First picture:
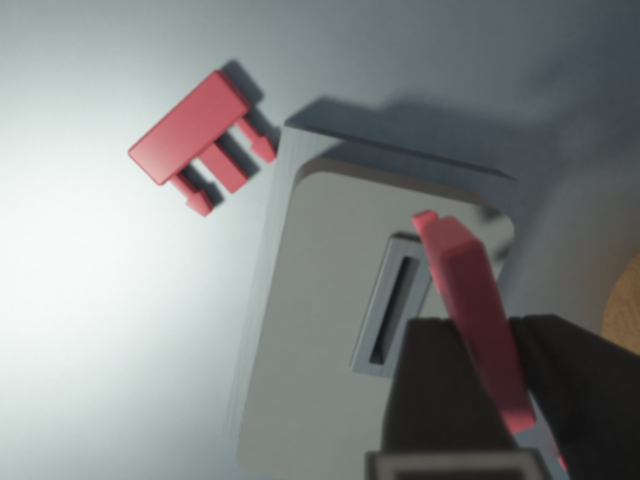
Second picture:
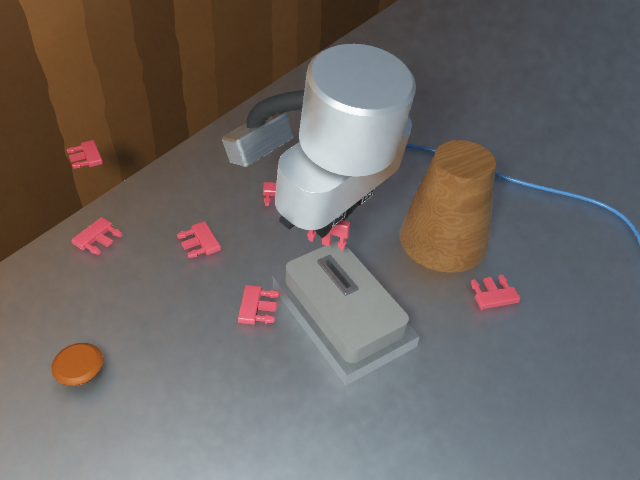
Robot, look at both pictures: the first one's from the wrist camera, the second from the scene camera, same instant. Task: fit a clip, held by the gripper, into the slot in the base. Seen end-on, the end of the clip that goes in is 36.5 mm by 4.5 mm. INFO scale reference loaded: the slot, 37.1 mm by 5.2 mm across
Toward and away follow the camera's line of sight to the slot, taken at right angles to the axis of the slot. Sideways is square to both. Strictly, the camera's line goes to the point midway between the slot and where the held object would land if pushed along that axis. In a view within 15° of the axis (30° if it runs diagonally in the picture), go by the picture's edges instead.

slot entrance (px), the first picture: (393, 313)
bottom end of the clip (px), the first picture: (441, 272)
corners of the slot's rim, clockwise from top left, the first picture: (403, 255), (421, 259), (383, 365), (367, 363)
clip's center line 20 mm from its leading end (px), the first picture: (469, 314)
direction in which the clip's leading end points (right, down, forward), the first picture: [-0.02, -0.34, 0.94]
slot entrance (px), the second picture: (337, 273)
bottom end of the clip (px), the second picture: (326, 244)
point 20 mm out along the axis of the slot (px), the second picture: (339, 258)
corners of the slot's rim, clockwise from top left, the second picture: (323, 261), (328, 259), (351, 286), (346, 288)
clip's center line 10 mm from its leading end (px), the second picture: (326, 236)
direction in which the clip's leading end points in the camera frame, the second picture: [-0.01, 0.70, 0.71]
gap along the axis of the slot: 17.0 mm
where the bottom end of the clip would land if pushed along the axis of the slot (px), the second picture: (325, 256)
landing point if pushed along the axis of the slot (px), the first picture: (422, 245)
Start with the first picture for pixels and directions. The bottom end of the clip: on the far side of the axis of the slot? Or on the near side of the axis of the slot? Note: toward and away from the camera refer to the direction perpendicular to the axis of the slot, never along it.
near side
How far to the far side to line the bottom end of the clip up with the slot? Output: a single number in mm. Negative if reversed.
15.9
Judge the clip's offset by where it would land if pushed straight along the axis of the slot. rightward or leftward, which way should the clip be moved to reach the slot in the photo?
leftward
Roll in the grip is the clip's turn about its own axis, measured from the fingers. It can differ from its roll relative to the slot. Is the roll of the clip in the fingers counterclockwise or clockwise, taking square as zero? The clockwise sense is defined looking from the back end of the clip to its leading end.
counterclockwise
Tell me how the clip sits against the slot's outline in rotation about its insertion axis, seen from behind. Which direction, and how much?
Counterclockwise, 36 degrees
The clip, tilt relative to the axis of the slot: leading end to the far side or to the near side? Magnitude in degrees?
2° to the far side
